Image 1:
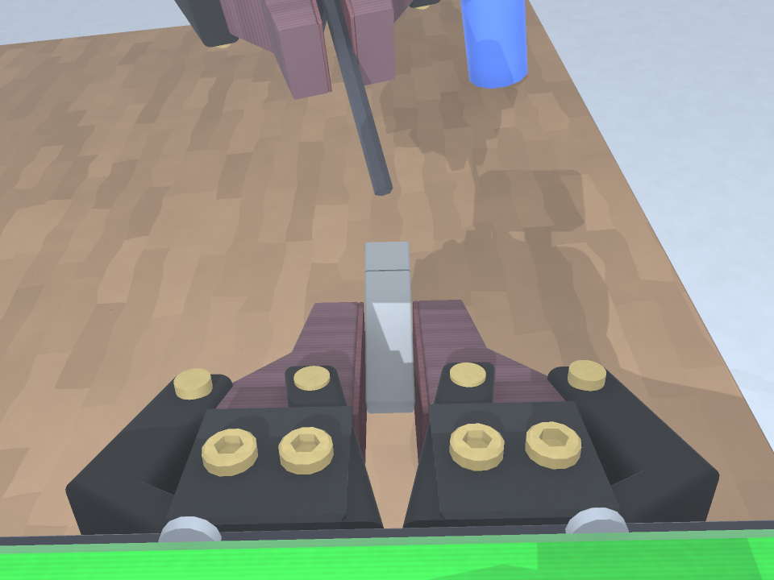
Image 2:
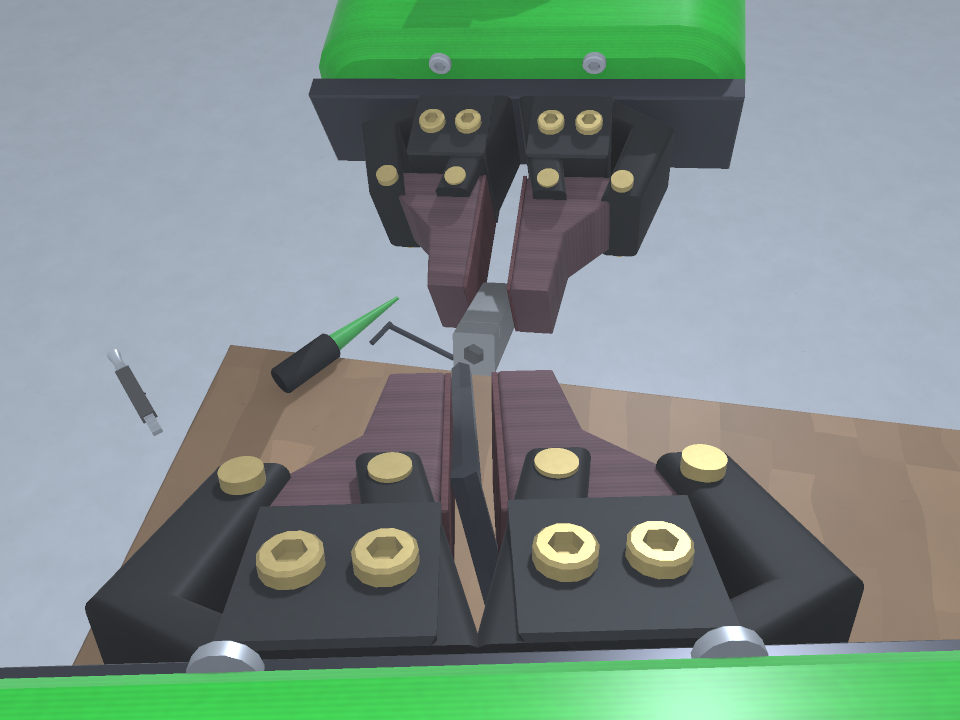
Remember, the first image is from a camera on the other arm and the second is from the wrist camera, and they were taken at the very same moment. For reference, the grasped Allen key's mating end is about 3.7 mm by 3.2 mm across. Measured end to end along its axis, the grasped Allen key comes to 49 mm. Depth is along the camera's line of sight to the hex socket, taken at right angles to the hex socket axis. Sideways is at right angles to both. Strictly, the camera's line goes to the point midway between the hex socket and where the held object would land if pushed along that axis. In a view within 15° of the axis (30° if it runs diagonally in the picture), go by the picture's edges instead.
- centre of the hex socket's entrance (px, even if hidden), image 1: (387, 252)
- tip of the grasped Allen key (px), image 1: (384, 192)
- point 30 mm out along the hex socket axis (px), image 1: (384, 117)
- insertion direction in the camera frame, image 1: [0.02, 0.93, -0.38]
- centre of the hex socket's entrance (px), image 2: (473, 354)
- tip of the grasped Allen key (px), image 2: (461, 371)
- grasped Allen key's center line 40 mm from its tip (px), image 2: (465, 462)
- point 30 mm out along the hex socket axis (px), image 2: (433, 434)
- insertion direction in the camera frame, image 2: [0.20, -0.42, 0.89]
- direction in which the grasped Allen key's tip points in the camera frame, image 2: [-0.04, -0.27, 0.96]
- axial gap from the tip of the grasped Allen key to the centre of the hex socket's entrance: 11.5 mm
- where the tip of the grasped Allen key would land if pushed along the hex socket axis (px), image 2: (475, 345)
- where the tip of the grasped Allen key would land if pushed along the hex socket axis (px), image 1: (385, 247)
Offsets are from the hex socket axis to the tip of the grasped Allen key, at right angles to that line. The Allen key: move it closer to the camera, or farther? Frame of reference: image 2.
Farther
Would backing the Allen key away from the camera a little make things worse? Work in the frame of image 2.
No
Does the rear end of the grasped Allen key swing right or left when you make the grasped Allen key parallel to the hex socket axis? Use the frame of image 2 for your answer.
left
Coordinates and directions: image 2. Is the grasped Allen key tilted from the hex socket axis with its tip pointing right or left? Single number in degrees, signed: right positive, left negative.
-8
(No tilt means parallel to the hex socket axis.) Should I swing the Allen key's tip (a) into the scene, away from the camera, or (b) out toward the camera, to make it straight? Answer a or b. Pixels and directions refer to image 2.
b
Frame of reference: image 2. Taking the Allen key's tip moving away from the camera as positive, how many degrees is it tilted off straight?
15°
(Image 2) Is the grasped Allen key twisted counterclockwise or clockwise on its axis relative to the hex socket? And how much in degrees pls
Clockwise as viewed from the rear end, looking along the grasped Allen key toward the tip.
counterclockwise, 13°
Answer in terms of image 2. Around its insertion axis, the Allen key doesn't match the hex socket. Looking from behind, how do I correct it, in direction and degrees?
Clockwise by 13°
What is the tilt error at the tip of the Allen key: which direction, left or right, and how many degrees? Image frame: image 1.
Right, 14°
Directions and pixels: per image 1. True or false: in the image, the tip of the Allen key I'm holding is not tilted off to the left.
True
